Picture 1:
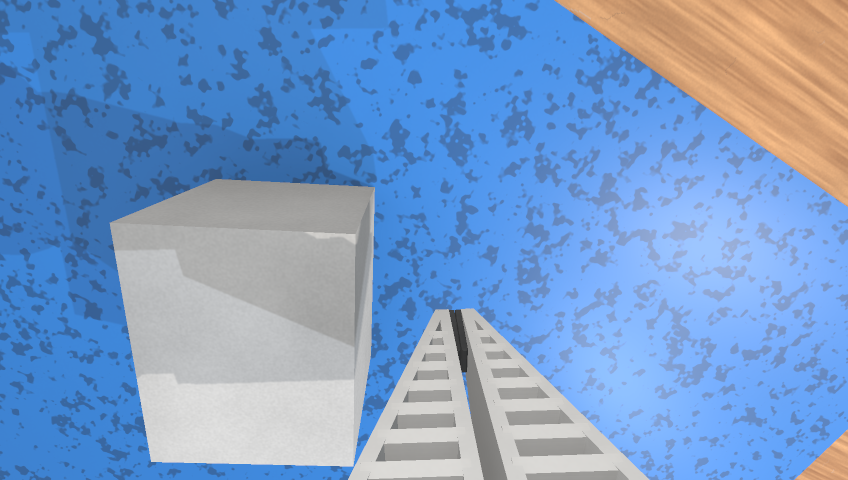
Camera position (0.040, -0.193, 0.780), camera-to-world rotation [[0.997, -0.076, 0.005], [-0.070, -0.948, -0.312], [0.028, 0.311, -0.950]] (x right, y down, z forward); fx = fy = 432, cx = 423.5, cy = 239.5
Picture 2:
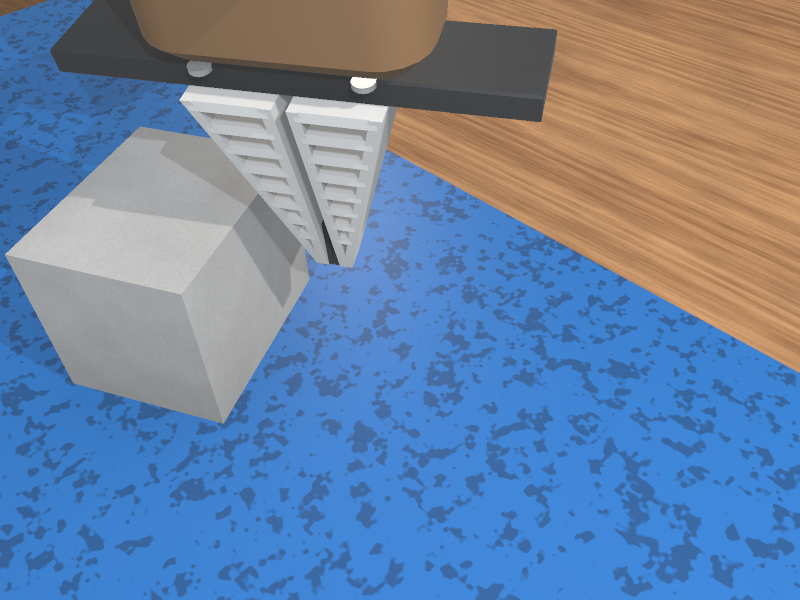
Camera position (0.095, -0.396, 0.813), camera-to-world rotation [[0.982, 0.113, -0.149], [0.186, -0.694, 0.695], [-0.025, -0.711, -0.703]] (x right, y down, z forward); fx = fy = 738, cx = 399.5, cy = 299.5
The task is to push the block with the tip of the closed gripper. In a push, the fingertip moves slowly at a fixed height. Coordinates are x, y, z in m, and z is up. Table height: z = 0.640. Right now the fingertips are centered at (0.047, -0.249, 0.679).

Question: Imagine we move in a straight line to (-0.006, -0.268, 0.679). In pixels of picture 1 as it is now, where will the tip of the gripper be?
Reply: (266, 396)

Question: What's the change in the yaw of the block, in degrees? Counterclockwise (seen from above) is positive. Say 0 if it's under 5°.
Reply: -36
